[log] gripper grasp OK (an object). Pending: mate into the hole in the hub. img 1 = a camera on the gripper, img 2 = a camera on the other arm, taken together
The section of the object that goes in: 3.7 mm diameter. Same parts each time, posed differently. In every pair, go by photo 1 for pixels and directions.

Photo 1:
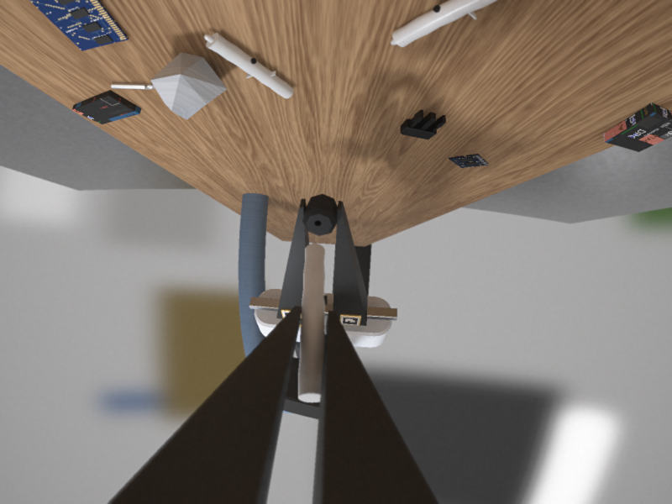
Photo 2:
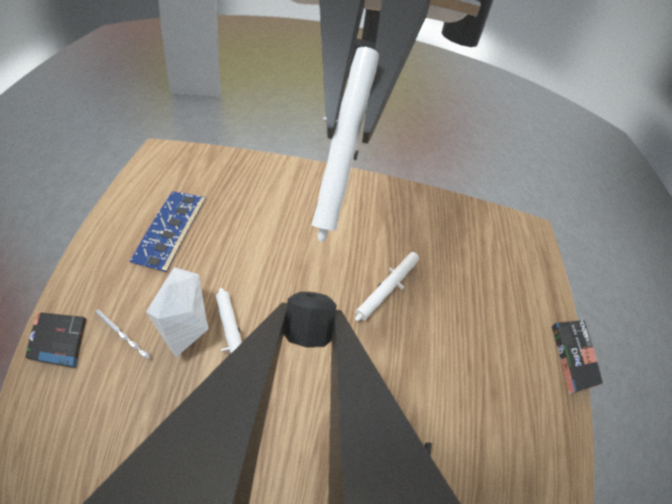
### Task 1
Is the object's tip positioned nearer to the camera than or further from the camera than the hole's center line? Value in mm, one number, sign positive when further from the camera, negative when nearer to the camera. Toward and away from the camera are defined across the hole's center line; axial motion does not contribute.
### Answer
-3.1
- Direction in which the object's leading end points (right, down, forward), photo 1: [-0.03, -0.71, 0.71]

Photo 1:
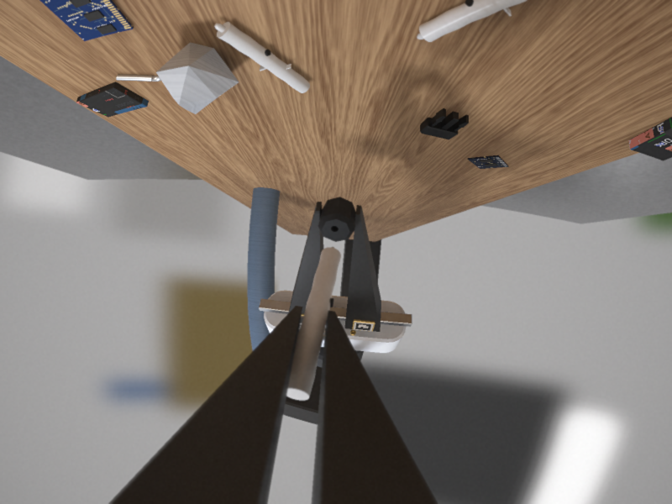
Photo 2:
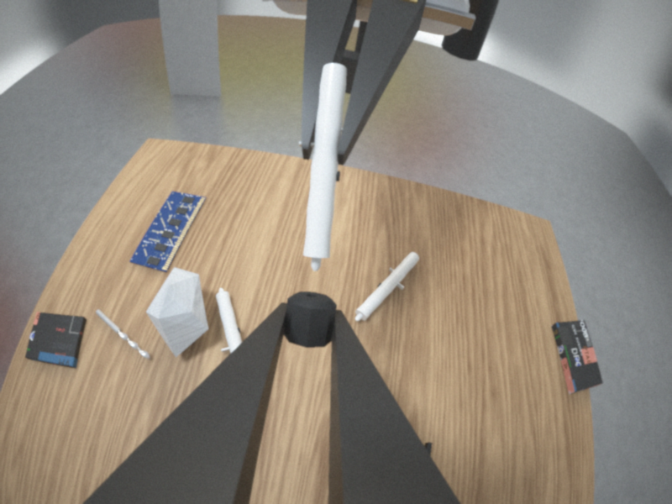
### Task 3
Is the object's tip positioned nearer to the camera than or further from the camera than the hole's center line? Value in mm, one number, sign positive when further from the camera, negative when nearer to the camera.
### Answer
3.8
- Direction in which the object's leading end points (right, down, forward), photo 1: [0.15, -0.66, 0.74]

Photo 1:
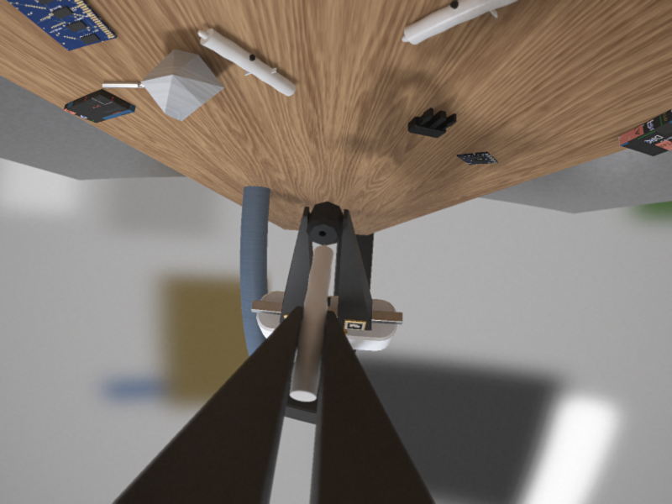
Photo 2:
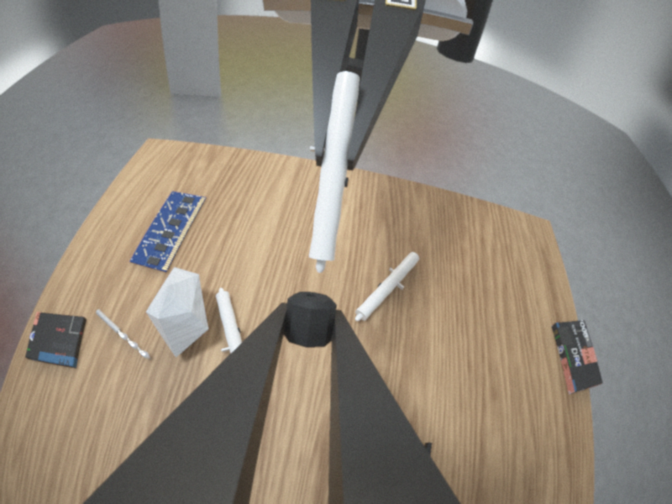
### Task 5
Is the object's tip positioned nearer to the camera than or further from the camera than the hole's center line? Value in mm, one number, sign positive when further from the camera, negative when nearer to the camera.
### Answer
-0.4
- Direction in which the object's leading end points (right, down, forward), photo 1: [0.07, -0.68, 0.73]
